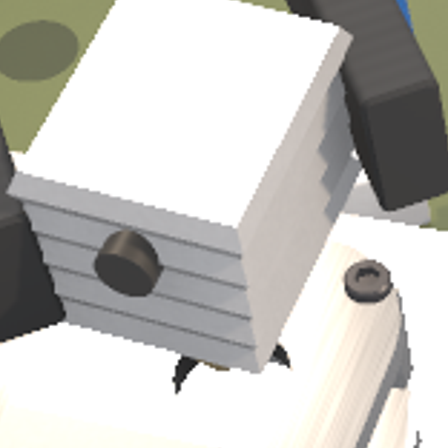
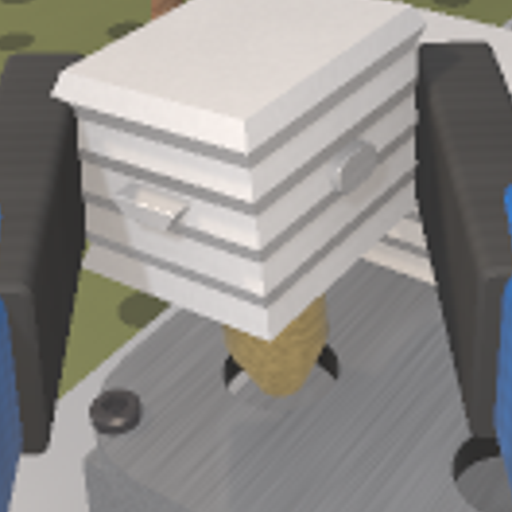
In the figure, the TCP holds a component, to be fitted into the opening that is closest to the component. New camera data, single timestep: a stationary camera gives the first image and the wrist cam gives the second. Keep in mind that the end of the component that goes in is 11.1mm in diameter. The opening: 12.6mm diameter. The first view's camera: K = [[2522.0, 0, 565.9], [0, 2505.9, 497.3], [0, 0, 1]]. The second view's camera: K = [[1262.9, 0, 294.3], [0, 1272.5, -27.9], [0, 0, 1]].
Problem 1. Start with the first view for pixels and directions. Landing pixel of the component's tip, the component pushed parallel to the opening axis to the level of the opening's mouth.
(225, 356)
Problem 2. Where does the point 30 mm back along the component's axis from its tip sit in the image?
(193, 164)
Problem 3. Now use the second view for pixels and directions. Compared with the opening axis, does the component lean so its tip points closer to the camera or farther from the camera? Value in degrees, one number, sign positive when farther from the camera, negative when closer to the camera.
-2
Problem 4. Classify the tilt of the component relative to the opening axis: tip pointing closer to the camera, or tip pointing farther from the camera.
Closer
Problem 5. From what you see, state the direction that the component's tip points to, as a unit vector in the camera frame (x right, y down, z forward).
[0.09, 0.93, 0.36]
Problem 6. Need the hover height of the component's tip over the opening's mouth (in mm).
0.7 mm
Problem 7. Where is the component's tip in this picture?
(281, 380)
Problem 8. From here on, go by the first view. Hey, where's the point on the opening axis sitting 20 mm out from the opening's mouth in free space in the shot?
(199, 252)
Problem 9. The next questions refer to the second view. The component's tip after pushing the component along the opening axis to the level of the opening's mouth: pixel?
(282, 385)
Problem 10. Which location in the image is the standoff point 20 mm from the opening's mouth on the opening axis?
(273, 210)
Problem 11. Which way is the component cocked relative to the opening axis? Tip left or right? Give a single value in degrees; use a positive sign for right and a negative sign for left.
3
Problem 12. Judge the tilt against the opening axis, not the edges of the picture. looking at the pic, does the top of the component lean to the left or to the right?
left
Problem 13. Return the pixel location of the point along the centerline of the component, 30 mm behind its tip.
(252, 126)
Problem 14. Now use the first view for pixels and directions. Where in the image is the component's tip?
(224, 352)
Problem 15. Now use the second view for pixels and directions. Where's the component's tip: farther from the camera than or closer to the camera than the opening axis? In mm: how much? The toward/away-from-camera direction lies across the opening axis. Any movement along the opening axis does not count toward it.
Closer, 2.6 mm
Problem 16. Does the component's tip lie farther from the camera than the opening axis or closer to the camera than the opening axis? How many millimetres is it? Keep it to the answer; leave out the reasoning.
Closer, 2.6 mm
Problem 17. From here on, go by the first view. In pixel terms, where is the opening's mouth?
(231, 374)
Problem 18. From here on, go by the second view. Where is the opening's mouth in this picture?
(281, 369)
